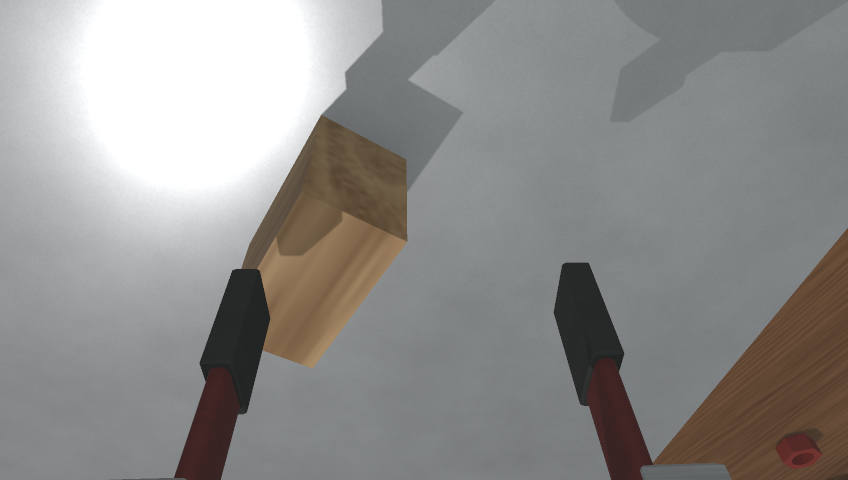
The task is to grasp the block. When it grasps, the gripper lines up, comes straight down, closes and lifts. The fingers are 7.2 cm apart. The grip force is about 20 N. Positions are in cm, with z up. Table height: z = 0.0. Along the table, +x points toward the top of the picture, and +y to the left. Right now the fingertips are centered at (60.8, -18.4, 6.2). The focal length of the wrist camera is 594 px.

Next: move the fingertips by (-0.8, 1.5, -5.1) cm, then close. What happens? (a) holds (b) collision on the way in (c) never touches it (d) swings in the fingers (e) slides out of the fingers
a

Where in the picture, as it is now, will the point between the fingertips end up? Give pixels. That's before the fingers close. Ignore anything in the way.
(362, 203)

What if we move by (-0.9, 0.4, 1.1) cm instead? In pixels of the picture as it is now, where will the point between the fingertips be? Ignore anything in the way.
(398, 350)

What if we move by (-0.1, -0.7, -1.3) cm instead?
(438, 260)
